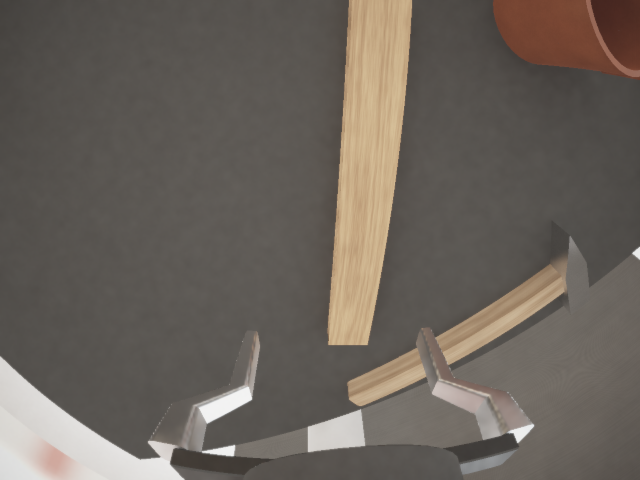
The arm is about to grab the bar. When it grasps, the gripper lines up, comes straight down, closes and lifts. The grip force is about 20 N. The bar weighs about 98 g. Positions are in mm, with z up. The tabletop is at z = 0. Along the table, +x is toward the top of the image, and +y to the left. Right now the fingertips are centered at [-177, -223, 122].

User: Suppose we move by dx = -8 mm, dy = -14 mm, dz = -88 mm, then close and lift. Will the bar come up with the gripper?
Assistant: No

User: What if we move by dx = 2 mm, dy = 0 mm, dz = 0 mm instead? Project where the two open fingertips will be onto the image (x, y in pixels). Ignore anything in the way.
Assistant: [258, 335] and [419, 333]

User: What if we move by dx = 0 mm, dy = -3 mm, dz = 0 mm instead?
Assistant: [266, 339] and [424, 336]

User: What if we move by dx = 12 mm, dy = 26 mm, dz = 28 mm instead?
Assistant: [162, 372] and [363, 381]

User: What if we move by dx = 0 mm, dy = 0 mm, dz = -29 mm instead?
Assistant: [267, 291] and [401, 290]

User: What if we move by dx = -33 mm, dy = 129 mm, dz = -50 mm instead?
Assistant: [90, 304] and [166, 312]

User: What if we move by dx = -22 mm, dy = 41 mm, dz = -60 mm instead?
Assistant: [209, 287] and [313, 288]

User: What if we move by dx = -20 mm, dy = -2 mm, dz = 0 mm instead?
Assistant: [268, 371] and [412, 367]

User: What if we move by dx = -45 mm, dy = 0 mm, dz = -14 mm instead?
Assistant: [273, 378] and [393, 376]
